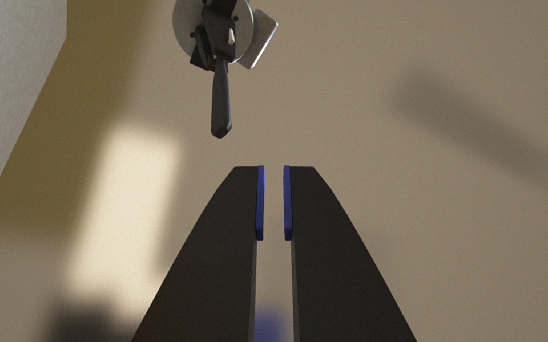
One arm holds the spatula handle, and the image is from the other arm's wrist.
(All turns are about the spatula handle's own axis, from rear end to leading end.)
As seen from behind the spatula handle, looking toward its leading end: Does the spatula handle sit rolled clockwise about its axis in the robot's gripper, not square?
no
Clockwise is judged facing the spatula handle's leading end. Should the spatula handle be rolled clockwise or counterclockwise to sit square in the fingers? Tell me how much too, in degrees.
counterclockwise, 21 degrees
